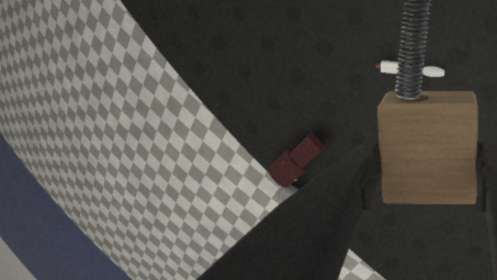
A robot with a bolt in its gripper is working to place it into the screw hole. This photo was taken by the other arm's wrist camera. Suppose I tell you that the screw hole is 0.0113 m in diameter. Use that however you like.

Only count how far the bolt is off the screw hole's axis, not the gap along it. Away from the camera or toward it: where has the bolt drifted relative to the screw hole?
Toward it
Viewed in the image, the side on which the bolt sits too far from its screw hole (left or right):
Left
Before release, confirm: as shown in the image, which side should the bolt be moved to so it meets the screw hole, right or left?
Right
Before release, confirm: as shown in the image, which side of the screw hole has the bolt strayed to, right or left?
Left
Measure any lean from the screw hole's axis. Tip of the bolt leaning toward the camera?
No
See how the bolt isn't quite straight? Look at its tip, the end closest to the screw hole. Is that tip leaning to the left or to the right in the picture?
Left
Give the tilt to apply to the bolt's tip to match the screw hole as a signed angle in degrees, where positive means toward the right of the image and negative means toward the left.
+7°
